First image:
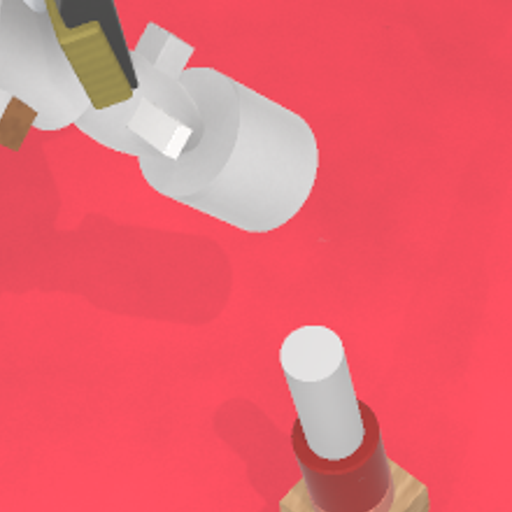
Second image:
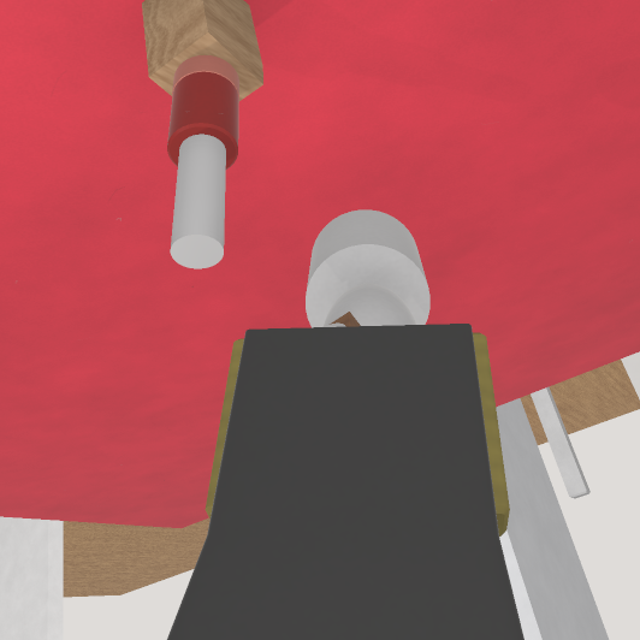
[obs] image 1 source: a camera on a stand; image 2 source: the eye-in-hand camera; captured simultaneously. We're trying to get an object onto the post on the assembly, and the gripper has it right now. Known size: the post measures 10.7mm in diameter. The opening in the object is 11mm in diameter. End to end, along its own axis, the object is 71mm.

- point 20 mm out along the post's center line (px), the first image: (293, 291)
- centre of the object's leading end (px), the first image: (268, 171)
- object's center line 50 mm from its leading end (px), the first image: (60, 69)
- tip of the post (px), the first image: (311, 353)
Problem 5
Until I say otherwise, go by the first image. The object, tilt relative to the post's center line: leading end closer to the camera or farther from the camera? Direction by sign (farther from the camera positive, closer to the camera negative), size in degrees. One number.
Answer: 5
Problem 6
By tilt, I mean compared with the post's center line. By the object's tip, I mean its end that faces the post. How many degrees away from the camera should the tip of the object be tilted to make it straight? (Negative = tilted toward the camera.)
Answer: -5°
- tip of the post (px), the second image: (197, 252)
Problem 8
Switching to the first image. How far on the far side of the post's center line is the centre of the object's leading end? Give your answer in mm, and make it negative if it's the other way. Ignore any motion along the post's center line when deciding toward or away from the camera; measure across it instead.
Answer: 33.4
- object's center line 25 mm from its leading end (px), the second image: (368, 312)
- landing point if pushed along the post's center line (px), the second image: (361, 240)
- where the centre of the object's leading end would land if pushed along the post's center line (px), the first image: (273, 189)
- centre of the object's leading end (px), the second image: (364, 260)
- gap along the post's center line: 5.4 mm
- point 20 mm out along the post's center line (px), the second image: (192, 335)
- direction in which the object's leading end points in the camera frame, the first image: [0.54, 0.12, 0.83]
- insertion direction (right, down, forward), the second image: [-0.09, -0.71, 0.69]
